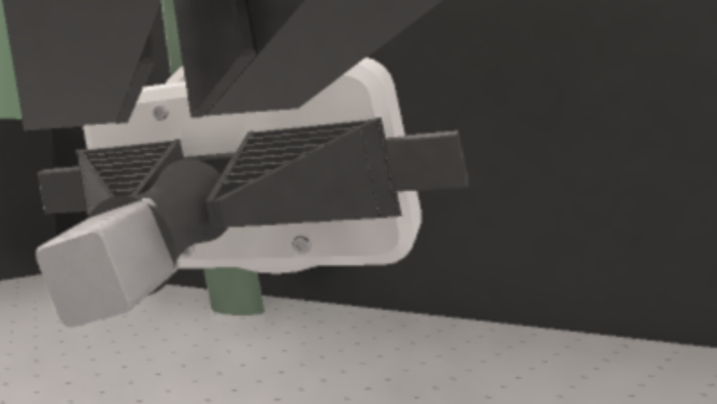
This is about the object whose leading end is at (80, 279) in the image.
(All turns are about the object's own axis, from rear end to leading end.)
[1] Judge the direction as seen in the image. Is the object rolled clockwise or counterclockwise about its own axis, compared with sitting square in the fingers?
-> Counterclockwise

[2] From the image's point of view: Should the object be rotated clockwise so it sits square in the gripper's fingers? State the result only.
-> Yes

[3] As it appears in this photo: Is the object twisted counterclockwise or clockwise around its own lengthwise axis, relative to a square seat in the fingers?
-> Counterclockwise
